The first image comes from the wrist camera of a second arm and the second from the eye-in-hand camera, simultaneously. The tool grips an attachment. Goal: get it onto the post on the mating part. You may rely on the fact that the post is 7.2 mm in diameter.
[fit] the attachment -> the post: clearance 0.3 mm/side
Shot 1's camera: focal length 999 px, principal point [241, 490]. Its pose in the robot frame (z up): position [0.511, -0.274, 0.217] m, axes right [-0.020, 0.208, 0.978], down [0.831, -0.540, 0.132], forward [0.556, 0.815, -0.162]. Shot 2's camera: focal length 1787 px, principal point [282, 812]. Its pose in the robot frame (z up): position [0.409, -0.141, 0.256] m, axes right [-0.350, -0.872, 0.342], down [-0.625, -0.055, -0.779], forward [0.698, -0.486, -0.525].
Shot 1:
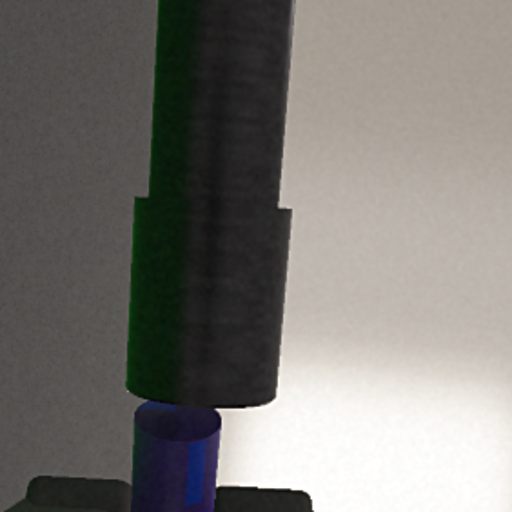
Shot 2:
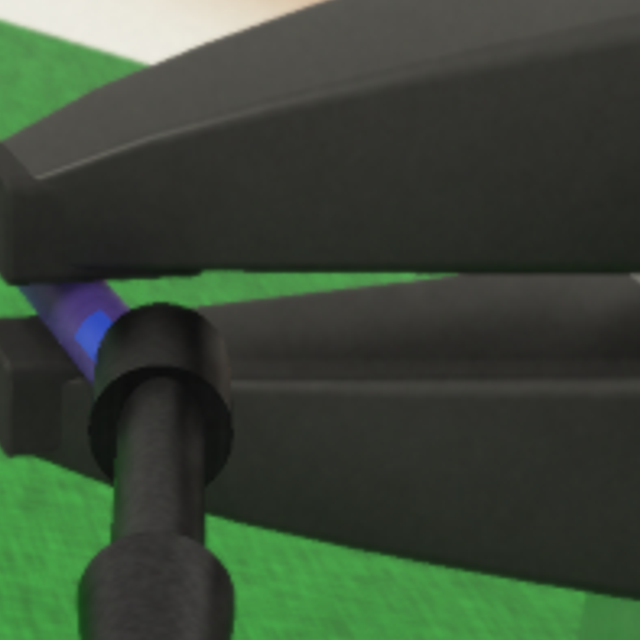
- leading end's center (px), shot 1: [201, 394]
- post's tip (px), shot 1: [178, 418]
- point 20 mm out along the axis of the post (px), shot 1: [193, 175]
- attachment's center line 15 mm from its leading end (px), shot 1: [214, 197]
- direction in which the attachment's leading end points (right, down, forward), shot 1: [-0.08, 0.96, 0.26]
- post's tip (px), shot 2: [131, 371]
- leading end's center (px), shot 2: [162, 366]
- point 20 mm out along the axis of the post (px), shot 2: [208, 465]
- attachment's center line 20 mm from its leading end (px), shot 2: [160, 461]
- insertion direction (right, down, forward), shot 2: [-0.38, -0.57, 0.73]
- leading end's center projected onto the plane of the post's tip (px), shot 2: [150, 352]
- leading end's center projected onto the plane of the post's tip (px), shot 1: [198, 430]
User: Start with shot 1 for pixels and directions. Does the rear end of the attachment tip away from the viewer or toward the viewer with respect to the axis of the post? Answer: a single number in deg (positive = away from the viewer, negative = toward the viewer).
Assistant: 20
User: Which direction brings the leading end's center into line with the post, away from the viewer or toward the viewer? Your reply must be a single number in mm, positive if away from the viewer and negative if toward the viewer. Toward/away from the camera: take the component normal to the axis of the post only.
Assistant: 1.7
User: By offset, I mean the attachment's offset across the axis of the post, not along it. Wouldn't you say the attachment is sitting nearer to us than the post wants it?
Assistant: Yes
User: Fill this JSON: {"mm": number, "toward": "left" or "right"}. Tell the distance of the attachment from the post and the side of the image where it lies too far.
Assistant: {"mm": 1.7, "toward": "right"}
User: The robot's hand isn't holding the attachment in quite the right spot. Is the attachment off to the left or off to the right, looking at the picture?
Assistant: It's off to the right.
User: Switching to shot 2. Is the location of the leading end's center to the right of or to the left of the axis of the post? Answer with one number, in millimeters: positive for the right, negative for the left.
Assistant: 1.9
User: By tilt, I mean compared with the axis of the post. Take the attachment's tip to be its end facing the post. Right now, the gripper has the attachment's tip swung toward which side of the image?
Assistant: Right
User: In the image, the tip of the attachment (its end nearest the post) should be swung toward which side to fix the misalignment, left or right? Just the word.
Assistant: left
